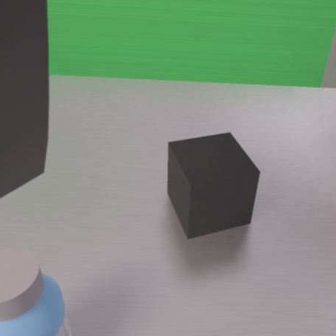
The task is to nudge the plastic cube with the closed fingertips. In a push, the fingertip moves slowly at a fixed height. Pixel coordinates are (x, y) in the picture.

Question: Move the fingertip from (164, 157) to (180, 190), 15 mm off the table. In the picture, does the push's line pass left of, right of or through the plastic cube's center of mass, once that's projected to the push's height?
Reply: Left of it

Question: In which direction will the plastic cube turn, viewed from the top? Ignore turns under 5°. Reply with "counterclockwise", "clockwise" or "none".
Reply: counterclockwise
